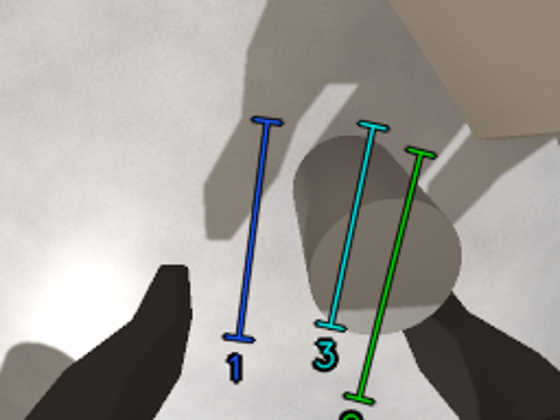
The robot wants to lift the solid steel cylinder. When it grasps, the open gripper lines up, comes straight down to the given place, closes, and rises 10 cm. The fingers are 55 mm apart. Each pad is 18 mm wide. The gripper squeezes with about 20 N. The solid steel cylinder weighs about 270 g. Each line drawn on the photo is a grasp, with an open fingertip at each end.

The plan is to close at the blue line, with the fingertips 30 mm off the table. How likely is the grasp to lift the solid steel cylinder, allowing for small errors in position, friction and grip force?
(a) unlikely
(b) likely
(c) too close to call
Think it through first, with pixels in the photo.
Open fingertips: [238, 338] and [267, 121]
Way in: clear.
Between the pads: nothing. They close 2 mm to the side of it.
Answer: a
